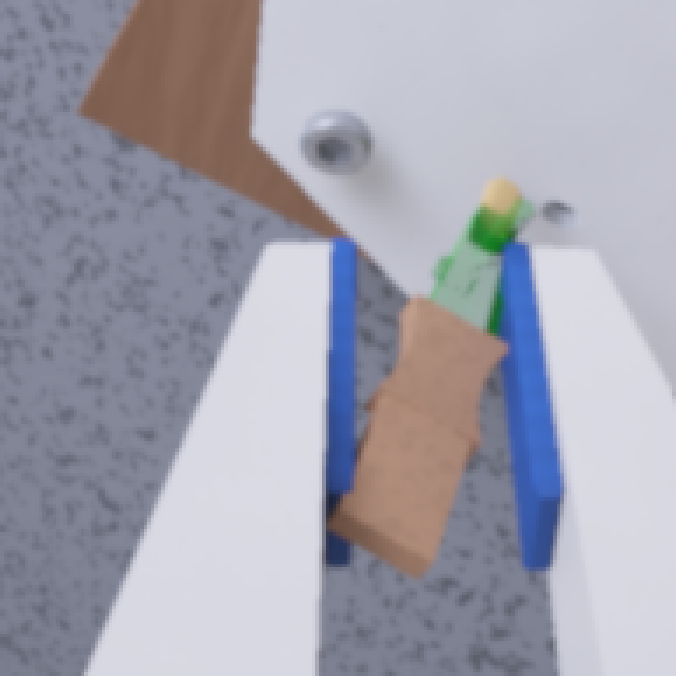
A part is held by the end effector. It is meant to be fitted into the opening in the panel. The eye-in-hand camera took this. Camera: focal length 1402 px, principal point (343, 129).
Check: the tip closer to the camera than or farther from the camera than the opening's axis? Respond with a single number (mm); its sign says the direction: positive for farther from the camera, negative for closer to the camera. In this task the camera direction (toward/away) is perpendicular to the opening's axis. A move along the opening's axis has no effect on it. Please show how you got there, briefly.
Tip at (507, 185), opening at (561, 214)
Gap along the axis ≈ 1.1 mm
Pushed straight in, it lands at (507, 178)
Its miss has a component of 33.1 px closer to the camera
Scale that way ≈ 8.2 px/mm
Offset = 33.1 / 8.2 = 4.0 mm
Answer: -4.0

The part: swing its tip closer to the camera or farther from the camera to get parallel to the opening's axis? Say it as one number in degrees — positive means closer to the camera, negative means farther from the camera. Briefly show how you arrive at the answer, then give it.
Tip at (507, 185)
30 mm back along its center line: (424, 418)
If it were straight, that would be at (485, 450)
The difference has a component of 21.6 px closer to the camera
At about 8.74 px/mm, that's 21.6 / 8.74 = 2.5 mm
Its rear end leans asin(2.5 / 30) = 5° that way, so its tip points farther from the camera
Answer: 5
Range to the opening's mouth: 13.1 cm
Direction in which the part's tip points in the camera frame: [0.30, -0.54, 0.79]
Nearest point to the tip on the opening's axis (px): (561, 222)
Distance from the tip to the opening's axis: 6.5 mm
